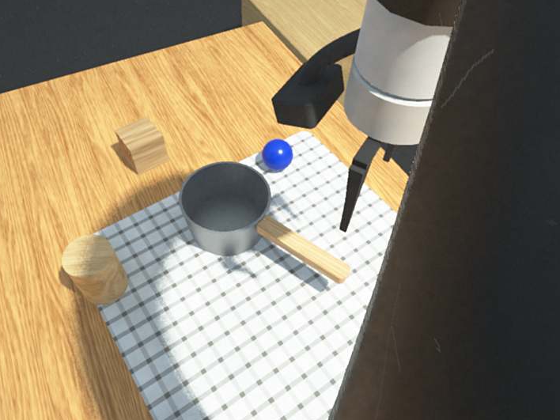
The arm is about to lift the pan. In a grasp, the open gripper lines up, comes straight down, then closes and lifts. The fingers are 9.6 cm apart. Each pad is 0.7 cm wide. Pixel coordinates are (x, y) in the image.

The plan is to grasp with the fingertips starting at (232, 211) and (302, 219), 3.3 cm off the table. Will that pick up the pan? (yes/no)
yes
